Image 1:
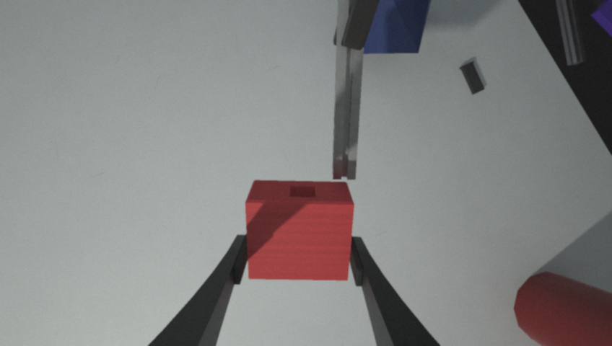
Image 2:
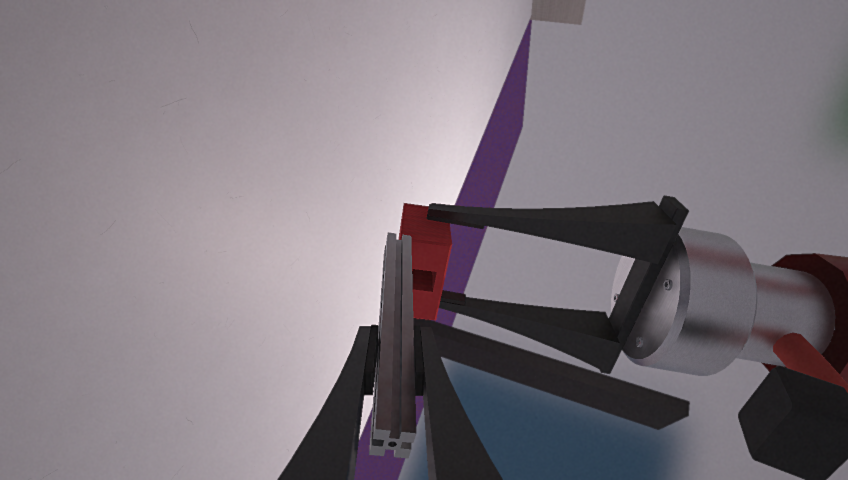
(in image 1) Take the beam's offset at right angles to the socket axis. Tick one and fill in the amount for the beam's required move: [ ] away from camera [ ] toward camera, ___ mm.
Toward camera, 15.3 mm
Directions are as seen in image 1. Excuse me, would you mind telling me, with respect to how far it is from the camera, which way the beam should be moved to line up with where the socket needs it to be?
Nearer the camera
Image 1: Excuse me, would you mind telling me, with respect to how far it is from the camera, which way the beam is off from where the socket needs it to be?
Too far from the camera
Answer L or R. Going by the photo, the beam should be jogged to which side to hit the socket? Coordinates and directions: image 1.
L
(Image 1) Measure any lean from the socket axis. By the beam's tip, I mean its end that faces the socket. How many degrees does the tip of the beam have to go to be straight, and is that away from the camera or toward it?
2.3°, toward the camera
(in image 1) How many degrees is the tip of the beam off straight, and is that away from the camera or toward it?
2.3°, away from the camera
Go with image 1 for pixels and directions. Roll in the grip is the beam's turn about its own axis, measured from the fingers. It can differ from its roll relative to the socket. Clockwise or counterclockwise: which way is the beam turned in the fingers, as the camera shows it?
clockwise
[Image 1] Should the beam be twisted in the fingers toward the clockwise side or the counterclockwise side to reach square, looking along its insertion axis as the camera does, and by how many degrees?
the counterclockwise side, 9.1 degrees
